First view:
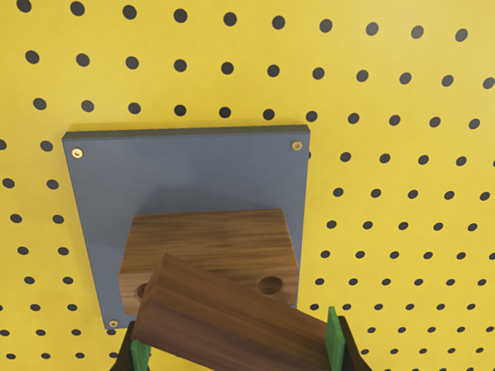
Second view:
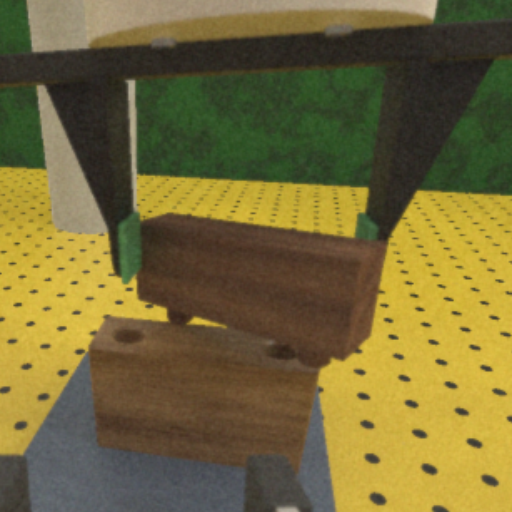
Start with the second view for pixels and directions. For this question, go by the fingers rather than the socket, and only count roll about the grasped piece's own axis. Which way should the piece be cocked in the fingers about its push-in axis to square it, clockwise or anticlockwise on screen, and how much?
anticlockwise, 30°

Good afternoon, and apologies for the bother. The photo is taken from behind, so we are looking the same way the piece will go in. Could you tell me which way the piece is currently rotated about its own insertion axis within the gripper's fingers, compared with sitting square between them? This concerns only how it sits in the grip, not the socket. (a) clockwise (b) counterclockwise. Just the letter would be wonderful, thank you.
a

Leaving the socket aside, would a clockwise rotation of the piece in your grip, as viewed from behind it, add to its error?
Yes

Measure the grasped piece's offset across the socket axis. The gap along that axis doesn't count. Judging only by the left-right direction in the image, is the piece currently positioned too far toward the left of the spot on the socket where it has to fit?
No

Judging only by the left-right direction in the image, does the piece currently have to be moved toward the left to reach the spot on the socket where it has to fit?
Yes

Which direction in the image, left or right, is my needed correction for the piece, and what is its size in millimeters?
Left, 10.7 mm

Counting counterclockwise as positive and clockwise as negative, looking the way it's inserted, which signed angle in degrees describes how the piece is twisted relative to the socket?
-30°

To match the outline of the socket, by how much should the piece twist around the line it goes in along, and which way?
Anticlockwise, 30°.

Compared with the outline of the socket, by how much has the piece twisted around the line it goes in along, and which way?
Clockwise, 30°.

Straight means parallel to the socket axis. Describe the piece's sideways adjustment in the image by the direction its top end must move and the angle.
Right, 3°

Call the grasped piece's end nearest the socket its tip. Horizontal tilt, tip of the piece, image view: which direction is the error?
Right

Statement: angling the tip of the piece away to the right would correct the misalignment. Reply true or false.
false

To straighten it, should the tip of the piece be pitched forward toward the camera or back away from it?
The tip should be pitched back away from the camera.

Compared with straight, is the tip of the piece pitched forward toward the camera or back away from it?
The tip is pitched forward toward the camera.
